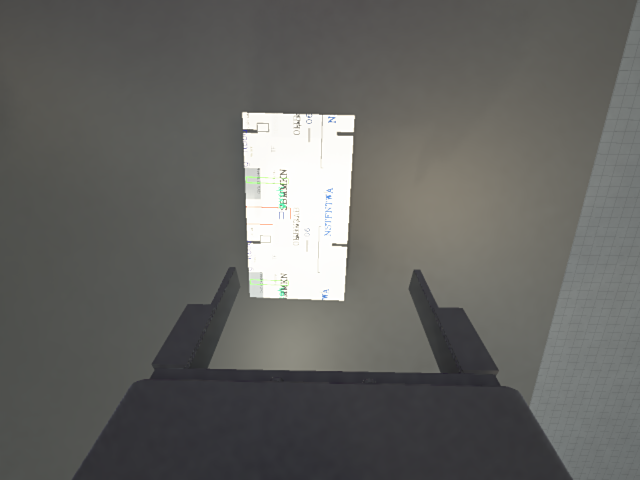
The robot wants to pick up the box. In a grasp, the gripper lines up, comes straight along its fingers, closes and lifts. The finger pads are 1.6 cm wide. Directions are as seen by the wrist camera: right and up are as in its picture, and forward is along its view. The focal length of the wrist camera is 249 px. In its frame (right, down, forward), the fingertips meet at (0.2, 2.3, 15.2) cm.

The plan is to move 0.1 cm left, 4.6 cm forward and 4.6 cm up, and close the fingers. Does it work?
No.

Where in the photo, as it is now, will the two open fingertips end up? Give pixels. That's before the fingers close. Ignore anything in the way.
(255, 210) and (387, 211)

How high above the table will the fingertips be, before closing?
1.0 cm

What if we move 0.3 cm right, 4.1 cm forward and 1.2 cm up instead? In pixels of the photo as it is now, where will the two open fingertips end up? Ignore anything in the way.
(259, 253) and (395, 254)

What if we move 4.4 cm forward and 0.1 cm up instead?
(256, 267) and (390, 269)

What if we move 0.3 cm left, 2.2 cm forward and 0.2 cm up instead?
(245, 269) and (395, 270)

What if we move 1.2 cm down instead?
(238, 296) and (410, 298)

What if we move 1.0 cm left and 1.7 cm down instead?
(222, 304) and (394, 307)

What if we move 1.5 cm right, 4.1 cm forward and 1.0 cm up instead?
(275, 255) and (411, 257)

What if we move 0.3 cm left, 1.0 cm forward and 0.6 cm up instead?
(239, 265) and (400, 267)
